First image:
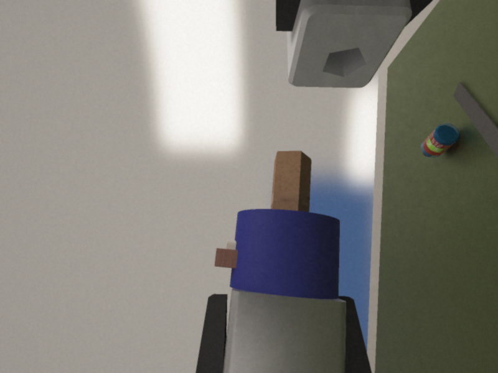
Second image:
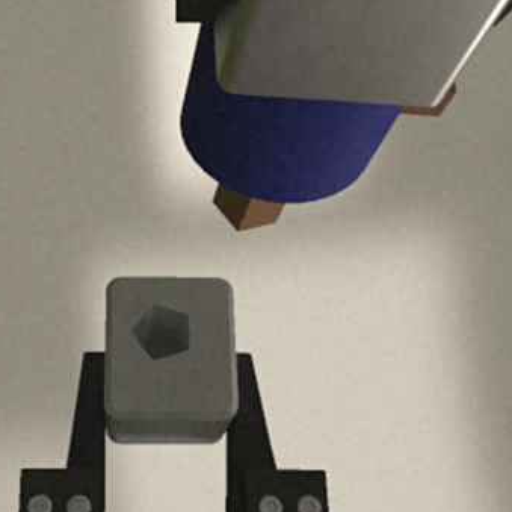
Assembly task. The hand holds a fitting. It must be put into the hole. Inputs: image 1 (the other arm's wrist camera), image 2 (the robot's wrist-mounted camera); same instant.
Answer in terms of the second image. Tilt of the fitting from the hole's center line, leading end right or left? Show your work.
Leading end at [246, 205]
30 mm back along its center line: [290, 95]
If it were straight, that would be at [276, 102]
The difference has a component of 12.3 px right
At about 6.25 px/mm, that's 12.3 / 6.25 = 2.0 mm
Its tail end leans asin(2.0 / 30) = 4° that way, so its leading end points left
Final answer: Left

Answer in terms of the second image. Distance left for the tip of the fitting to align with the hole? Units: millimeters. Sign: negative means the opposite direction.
+11.0

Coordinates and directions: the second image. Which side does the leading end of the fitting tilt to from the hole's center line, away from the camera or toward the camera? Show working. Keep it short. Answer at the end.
Leading end at [246, 205]
30 mm back along its center line: [290, 95]
If it were straight, that would be at [276, 102]
The difference has a component of 10.1 px away from the camera
At about 5.19 px/mm, that's 10.1 / 5.19 = 1.9 mm
Its tail end leans asin(1.9 / 30) = 4° that way, so its leading end points toward the camera
Final answer: Toward

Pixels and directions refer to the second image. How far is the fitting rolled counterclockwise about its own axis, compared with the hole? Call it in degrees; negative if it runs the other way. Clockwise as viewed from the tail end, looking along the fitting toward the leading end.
0

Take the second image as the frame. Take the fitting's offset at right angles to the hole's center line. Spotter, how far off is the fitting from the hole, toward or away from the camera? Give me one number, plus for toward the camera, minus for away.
-19.6 mm

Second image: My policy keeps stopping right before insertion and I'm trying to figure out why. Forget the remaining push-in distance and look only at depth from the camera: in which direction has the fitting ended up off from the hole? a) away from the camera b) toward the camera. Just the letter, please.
a

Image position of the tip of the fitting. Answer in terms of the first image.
[291, 156]

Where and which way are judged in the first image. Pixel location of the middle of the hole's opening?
[343, 63]

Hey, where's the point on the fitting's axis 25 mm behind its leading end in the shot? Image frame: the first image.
[287, 227]

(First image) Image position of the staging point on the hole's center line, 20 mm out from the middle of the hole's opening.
[349, 117]

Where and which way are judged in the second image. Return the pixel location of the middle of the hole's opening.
[162, 331]

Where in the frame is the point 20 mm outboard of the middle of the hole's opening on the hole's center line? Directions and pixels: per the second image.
[168, 293]

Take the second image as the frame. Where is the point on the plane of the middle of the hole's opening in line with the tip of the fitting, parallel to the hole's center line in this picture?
[227, 266]

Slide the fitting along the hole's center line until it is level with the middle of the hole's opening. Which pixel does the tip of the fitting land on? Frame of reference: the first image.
[289, 92]

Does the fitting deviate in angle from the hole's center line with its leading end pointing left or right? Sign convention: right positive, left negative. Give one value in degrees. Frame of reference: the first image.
+5

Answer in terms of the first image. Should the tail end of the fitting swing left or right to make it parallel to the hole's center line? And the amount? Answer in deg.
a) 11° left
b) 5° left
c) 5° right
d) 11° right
c
